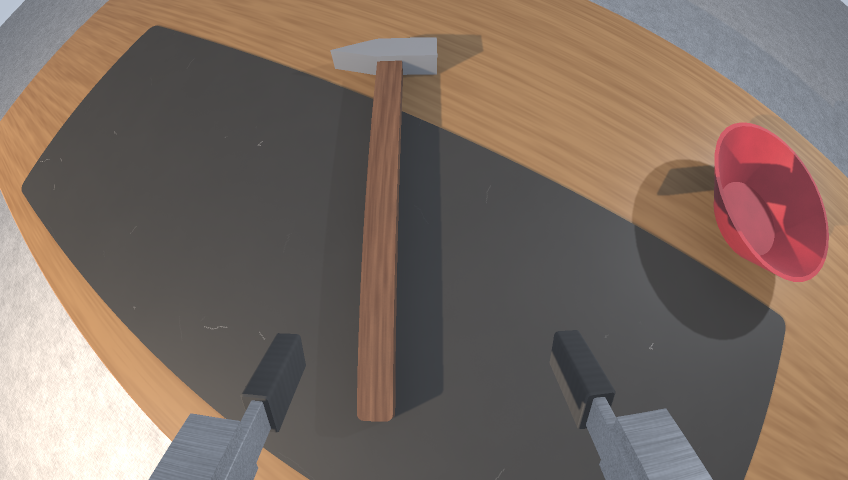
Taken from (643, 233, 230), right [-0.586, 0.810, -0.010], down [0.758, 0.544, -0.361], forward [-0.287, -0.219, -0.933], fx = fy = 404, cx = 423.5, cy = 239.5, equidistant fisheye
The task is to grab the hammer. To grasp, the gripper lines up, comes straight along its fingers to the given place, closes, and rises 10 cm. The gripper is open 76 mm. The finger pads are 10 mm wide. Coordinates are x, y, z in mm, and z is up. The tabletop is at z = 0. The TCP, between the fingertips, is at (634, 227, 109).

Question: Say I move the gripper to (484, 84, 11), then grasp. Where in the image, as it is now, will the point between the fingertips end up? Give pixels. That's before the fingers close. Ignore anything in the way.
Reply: (389, 74)

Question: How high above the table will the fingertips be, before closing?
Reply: 11 mm

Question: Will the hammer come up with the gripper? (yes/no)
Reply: yes

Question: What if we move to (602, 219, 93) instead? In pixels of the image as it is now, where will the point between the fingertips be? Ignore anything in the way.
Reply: (461, 270)

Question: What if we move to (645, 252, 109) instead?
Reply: (474, 429)

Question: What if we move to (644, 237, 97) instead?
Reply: (435, 398)

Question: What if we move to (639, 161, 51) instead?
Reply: (308, 286)

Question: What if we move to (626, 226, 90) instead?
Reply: (438, 336)

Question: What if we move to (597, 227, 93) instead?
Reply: (488, 271)
